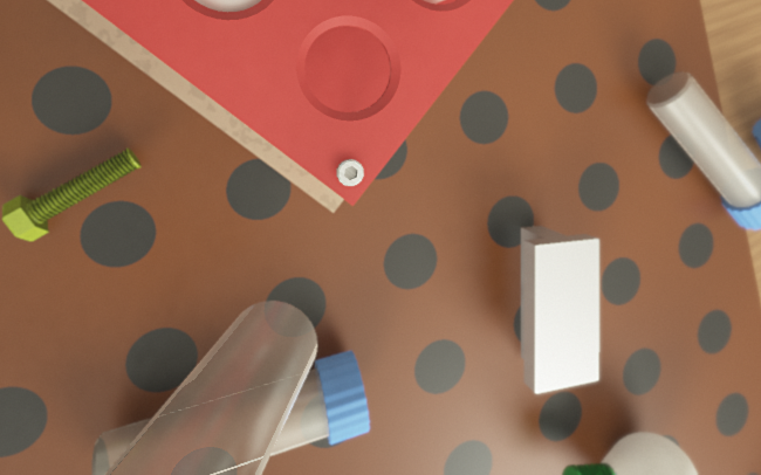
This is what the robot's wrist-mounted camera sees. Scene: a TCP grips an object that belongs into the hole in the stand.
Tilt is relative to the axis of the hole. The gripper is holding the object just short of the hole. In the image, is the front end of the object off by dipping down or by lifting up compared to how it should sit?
up
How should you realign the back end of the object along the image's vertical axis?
Tilt it up
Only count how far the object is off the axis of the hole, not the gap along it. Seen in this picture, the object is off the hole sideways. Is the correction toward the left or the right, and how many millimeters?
Toward the right, 17.5 mm
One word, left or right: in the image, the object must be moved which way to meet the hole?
right
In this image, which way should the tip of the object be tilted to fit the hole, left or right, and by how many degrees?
Left, 21 degrees
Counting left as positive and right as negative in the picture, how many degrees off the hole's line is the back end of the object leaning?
21°
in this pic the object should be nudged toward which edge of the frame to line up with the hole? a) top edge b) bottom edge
a
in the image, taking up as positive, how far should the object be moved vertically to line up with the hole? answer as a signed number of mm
+54.5 mm
